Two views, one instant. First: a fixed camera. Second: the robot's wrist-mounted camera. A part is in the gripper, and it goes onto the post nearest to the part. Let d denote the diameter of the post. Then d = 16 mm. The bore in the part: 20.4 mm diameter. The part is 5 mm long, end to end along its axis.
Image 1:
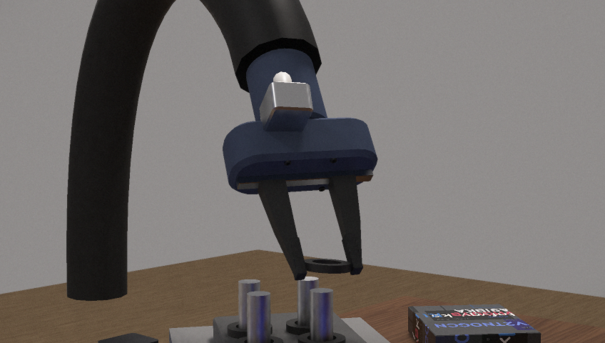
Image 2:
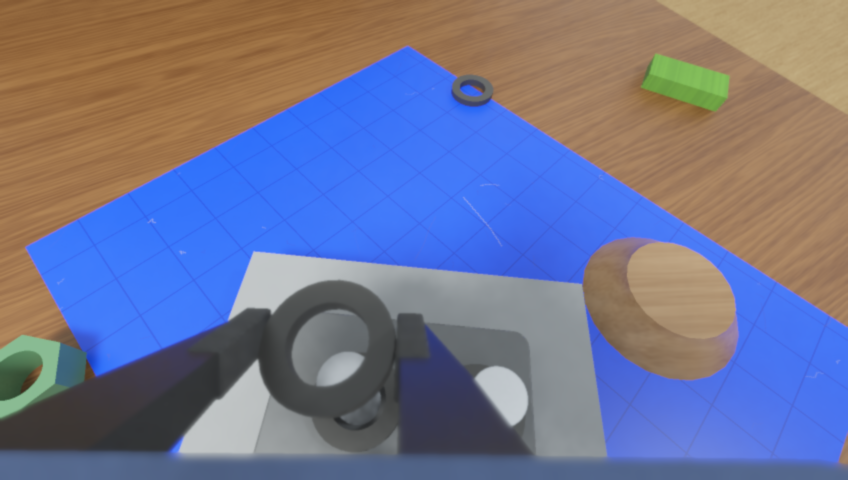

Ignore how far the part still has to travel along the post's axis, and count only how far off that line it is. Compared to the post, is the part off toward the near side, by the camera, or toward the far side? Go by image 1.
Toward the near side, 4.2 mm.
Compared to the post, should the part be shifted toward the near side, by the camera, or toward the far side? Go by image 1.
Toward the far side, 4.2 mm.
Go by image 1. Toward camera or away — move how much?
4.2 mm away from the camera.
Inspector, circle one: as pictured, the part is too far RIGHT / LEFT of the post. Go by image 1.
Right
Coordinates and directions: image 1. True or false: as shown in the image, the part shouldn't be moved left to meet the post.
False
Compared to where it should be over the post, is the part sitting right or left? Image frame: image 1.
right
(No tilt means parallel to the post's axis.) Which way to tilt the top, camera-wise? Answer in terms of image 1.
Toward the camera.
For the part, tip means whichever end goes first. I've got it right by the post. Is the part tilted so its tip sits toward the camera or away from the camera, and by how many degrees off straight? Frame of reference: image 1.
Tip toward the camera, 2.2°
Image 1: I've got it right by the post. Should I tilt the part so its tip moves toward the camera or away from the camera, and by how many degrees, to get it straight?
Tip away from the camera, 2.2°
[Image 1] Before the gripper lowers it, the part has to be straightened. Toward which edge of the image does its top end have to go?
Left
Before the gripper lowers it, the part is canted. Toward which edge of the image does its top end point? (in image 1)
Right
